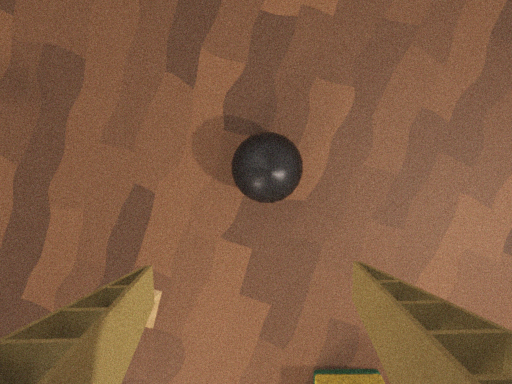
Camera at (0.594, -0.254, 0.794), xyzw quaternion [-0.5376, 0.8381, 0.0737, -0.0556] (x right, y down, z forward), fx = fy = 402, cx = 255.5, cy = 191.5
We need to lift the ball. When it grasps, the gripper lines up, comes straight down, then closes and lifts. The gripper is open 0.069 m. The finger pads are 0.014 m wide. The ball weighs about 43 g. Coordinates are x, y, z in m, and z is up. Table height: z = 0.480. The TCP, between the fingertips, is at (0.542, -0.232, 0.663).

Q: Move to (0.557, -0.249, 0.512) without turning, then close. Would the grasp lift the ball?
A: Yes

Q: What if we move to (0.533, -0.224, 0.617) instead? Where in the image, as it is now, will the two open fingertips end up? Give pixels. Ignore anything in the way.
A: (171, 268) and (319, 265)

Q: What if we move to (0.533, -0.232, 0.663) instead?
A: (165, 307) and (362, 303)

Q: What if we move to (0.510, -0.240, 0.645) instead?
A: (218, 327) and (390, 323)

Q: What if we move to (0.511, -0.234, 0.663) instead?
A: (199, 355) and (391, 351)
